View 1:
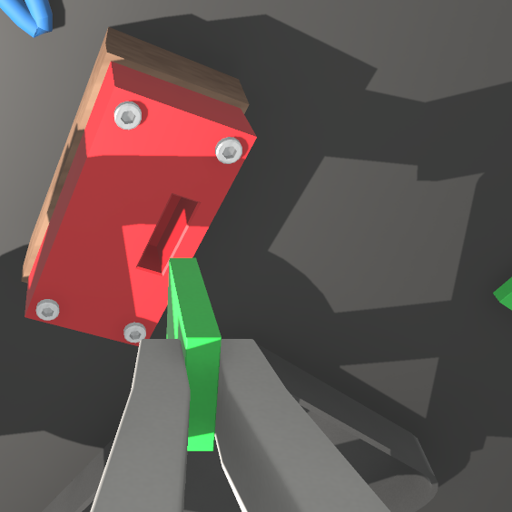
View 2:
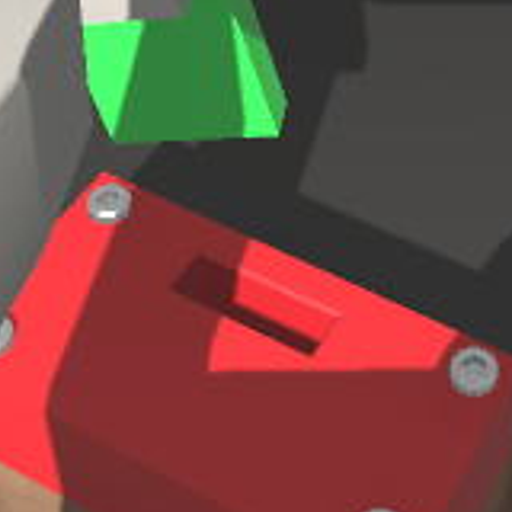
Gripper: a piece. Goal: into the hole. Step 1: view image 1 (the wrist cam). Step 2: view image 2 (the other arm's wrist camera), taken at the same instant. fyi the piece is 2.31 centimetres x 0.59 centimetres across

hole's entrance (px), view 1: (167, 236)
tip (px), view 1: (180, 305)
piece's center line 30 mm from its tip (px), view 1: (196, 375)
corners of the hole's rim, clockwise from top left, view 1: (172, 195), (198, 203), (162, 274), (137, 267)
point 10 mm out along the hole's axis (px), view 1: (171, 256)
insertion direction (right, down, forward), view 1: [-0.05, -0.56, 0.83]
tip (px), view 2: (201, 123)
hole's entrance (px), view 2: (252, 300)
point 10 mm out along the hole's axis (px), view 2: (250, 255)
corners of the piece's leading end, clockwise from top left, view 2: (126, 111), (287, 103), (278, 136), (114, 144)
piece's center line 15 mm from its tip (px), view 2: (168, 44)
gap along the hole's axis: 38 mm
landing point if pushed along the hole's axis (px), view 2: (214, 306)
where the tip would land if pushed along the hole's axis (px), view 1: (161, 219)
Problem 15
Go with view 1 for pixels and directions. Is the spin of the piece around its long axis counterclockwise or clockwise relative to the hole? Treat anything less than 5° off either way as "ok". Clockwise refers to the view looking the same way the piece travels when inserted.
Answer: counterclockwise
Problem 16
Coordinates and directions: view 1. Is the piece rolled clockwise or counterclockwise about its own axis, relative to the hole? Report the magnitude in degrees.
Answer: counterclockwise, 21°
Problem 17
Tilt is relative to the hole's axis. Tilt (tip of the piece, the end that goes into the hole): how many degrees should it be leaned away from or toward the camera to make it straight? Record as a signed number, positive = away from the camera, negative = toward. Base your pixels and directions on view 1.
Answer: -13°
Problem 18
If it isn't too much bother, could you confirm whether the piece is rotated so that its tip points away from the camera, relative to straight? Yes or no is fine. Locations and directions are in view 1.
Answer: Yes
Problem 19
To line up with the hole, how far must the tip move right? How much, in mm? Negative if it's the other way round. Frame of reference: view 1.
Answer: 0
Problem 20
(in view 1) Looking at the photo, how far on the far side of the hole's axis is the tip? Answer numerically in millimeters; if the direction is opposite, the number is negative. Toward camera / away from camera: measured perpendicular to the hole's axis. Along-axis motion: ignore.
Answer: -6
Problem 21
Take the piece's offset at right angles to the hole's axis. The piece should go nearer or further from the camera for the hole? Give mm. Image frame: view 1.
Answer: Further, 6 mm.
